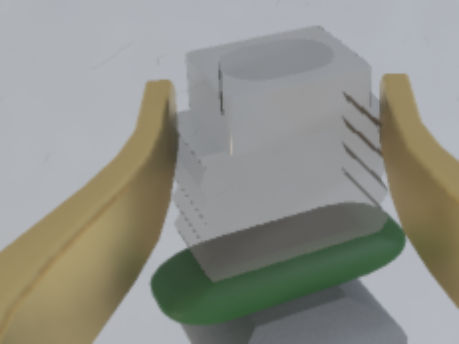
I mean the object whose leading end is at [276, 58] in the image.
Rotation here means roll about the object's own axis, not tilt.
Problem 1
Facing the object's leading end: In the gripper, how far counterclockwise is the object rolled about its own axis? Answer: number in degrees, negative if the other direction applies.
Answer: 24.1
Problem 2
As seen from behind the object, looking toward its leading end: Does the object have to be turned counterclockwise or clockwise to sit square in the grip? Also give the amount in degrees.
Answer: Counterclockwise, 24.1°
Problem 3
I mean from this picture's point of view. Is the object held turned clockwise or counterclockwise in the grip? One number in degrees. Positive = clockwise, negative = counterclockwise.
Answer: -24.1
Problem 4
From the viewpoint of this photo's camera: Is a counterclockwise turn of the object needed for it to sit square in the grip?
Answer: No
